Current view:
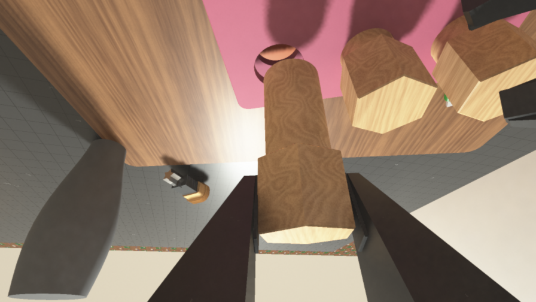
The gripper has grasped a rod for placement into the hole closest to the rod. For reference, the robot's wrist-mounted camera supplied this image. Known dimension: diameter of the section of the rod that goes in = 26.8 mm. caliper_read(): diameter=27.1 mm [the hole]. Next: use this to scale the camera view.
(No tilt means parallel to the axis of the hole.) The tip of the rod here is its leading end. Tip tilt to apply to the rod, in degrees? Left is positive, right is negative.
+1.7°
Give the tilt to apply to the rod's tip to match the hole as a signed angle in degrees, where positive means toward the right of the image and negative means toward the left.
-1.7°
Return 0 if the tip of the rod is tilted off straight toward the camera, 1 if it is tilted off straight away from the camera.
0
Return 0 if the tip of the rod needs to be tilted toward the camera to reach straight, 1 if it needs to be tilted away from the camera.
1
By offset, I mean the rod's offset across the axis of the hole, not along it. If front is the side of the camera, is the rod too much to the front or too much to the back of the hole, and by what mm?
Too much to the front, 3 mm.
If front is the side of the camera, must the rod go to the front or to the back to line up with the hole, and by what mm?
To the back, 3 mm.
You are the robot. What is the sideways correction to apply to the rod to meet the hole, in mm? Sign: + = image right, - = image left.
-5 mm
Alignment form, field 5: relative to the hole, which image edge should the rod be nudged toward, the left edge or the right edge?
Left edge
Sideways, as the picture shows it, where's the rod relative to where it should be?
Too far right
